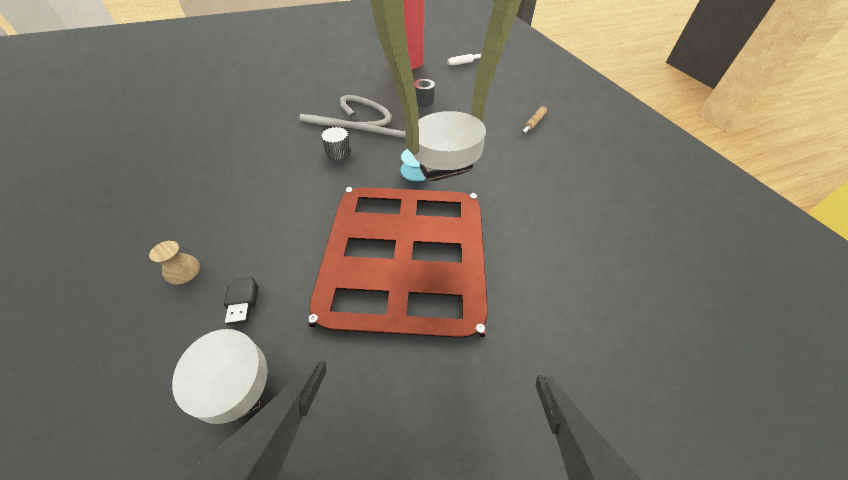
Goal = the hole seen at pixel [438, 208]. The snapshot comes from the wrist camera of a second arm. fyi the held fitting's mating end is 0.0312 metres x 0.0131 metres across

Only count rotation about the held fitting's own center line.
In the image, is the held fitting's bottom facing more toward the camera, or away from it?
Away
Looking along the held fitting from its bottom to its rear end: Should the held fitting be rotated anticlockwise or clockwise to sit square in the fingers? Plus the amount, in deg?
Clockwise, 14°
